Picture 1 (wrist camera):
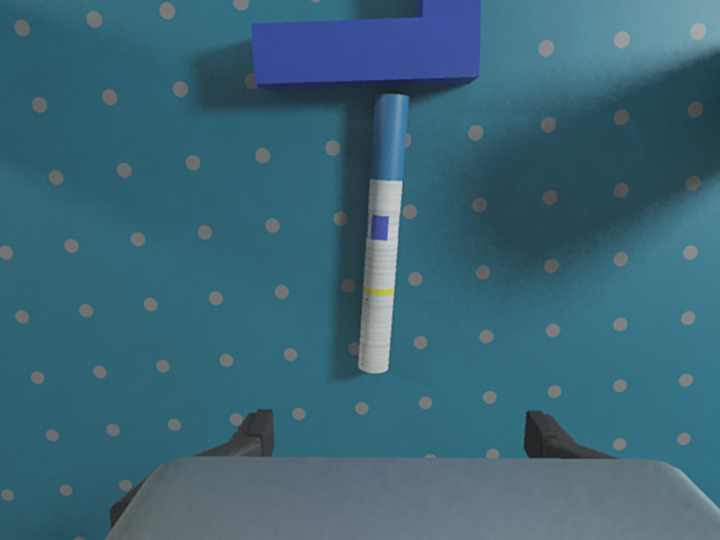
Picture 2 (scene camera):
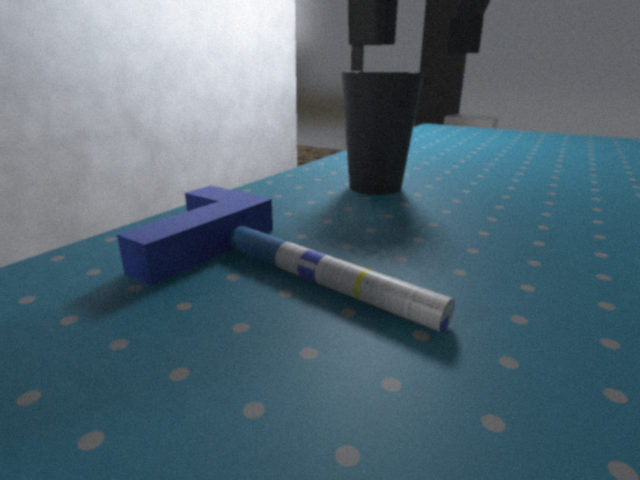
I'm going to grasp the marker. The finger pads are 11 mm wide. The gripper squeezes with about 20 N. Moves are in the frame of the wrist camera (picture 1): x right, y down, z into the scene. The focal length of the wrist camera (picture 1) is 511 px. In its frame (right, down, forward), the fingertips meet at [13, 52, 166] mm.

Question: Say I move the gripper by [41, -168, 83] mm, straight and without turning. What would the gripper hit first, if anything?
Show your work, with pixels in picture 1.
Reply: Path of the gripper's tip: [398, 428] to [470, 30]
Height above the table: 117 mm to -1 mm
After 151 mm, a finger hits the L-shaped block at [359, 80].
Answer: The L-shaped block

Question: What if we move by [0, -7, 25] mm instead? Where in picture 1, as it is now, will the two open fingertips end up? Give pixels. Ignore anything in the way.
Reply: [285, 389] and [502, 390]

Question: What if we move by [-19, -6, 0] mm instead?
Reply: [214, 409] and [464, 410]

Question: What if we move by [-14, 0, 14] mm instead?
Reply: [242, 417] and [472, 418]
